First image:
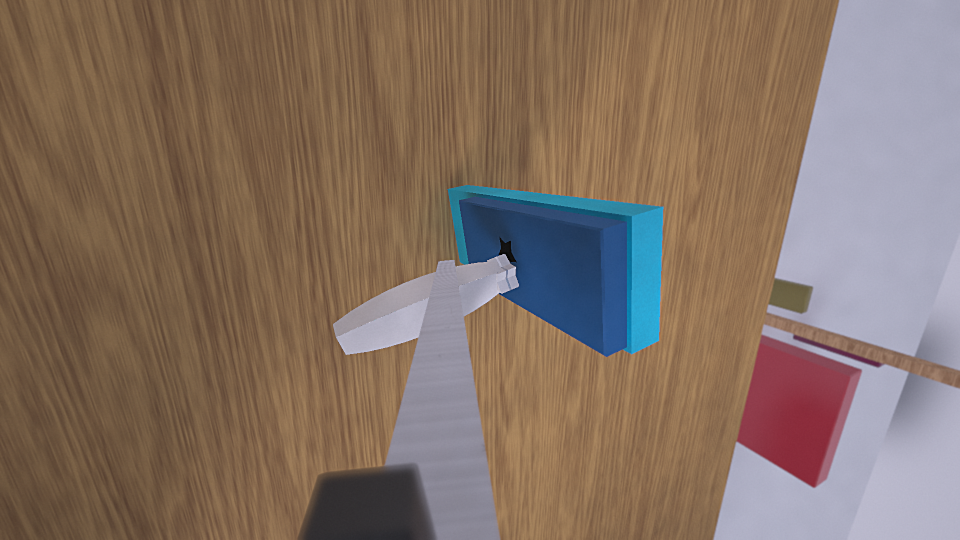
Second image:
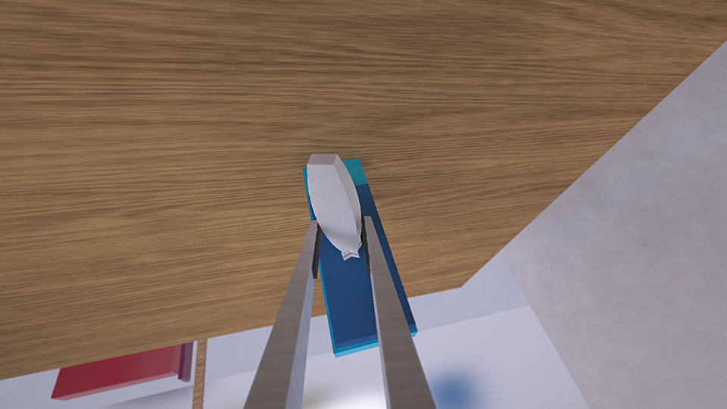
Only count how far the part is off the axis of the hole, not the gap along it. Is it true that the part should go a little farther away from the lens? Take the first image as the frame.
Yes

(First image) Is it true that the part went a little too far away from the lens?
No

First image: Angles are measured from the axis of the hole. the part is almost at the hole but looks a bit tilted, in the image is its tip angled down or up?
its tip is angled up.

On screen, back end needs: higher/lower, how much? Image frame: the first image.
Higher, 4°

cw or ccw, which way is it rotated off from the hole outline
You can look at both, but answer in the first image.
cw

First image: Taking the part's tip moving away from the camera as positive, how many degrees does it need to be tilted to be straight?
7°

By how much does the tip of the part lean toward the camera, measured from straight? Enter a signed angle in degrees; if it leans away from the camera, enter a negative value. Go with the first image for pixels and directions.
7°

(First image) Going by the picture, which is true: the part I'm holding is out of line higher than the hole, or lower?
lower
